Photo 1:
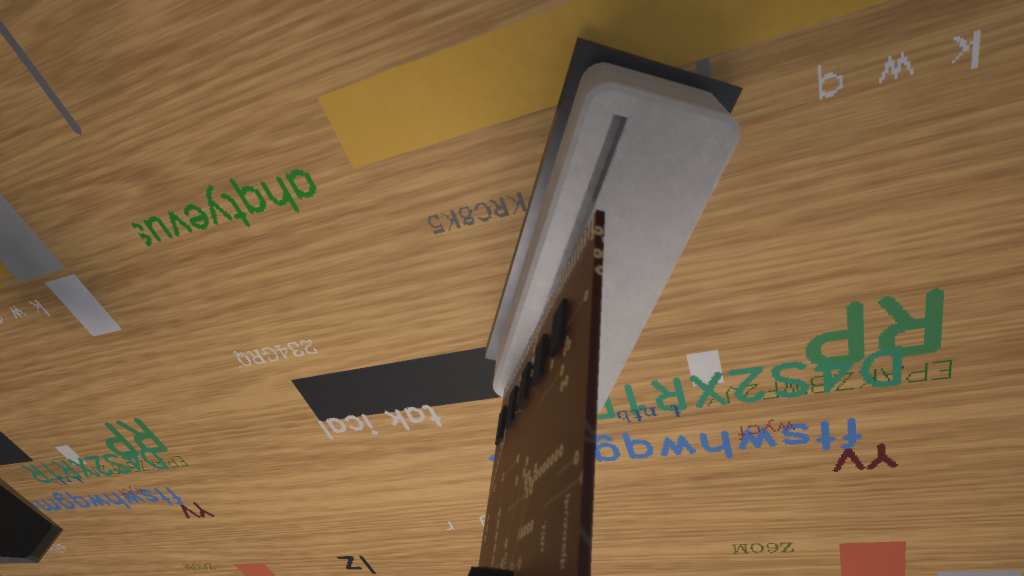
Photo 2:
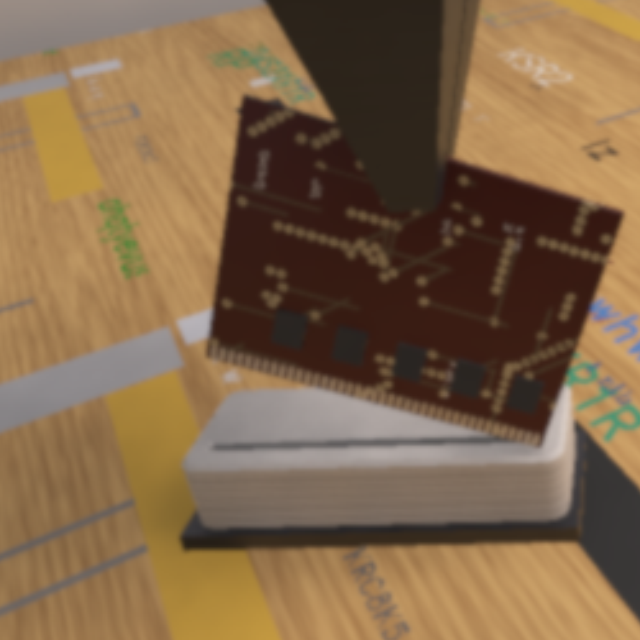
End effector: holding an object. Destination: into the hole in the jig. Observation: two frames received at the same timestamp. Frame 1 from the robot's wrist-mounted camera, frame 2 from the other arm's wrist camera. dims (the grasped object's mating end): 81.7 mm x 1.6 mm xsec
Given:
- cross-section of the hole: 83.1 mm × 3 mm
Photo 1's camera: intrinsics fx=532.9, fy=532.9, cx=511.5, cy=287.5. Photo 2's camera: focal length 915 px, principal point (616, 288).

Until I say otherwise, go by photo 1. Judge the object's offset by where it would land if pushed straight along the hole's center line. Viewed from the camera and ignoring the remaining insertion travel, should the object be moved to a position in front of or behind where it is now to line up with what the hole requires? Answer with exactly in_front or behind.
in_front
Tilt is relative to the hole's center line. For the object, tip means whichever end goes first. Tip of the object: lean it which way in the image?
Left
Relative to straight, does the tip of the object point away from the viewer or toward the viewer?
toward
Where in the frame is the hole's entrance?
(562, 275)
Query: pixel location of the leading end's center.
(541, 322)
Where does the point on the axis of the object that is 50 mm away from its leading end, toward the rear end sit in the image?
(515, 555)
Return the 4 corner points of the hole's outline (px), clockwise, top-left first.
(613, 117), (626, 121), (526, 386), (516, 384)
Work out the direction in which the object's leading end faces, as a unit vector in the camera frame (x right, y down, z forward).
[0.13, -0.82, 0.56]
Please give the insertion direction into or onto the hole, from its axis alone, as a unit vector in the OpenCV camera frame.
[0.07, -0.57, 0.82]
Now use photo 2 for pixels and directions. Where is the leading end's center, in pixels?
(377, 402)
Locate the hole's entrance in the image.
(371, 442)
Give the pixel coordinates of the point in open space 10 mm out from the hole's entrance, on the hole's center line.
(364, 409)
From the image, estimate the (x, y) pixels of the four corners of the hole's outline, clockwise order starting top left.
(214, 442), (533, 434), (532, 441), (209, 450)
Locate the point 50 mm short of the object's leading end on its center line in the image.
(423, 220)
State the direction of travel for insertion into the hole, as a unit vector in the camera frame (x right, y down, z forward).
[0.05, 0.88, 0.47]
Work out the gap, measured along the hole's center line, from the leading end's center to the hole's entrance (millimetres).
15 mm
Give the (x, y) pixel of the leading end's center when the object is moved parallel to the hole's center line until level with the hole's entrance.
(388, 451)
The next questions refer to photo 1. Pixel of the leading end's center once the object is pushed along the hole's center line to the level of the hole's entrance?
(542, 287)
